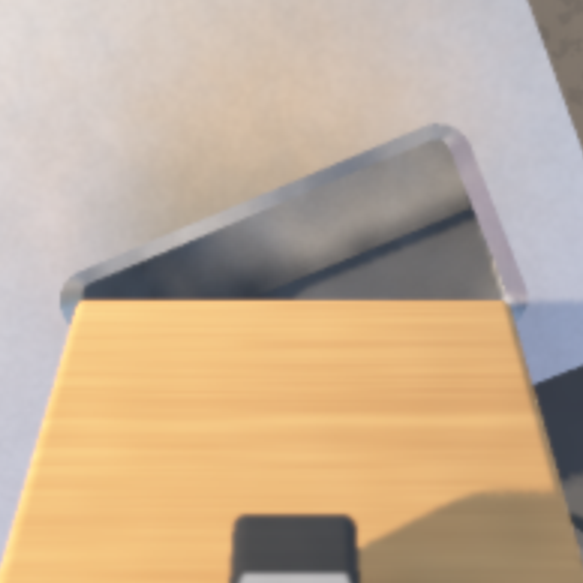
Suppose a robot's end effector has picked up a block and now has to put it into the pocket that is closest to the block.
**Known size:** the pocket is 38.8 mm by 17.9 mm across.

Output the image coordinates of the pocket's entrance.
(293, 300)

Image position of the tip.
(293, 389)

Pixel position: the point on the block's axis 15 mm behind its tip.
(293, 457)

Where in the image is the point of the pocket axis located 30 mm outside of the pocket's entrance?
(292, 420)

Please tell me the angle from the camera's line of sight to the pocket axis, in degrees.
19

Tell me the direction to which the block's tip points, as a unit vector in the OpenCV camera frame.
[0.00, -0.47, 0.88]

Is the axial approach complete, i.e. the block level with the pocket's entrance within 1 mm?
no

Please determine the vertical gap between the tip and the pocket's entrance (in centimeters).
2.04

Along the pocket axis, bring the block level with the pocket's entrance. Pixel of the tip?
(294, 311)

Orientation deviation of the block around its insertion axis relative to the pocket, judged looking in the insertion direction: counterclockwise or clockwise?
clockwise

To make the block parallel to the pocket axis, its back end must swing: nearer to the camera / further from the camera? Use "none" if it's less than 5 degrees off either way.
none

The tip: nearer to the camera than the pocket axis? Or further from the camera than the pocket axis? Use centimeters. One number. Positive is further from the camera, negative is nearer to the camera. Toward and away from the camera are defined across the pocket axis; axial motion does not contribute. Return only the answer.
+0.11

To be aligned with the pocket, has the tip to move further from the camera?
no

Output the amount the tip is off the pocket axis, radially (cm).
0.11
